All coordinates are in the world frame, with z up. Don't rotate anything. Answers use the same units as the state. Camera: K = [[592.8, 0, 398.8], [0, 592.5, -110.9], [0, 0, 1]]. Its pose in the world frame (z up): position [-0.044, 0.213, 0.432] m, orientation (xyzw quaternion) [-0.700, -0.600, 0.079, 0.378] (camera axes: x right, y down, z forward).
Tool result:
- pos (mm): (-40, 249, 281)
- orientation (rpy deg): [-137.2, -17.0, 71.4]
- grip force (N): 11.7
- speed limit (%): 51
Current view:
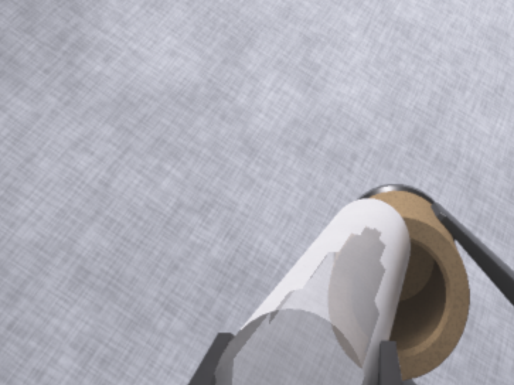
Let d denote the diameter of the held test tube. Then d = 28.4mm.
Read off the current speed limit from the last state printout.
51%

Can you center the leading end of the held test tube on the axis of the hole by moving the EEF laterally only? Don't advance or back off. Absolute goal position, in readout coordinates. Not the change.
(-23, 257, 278)
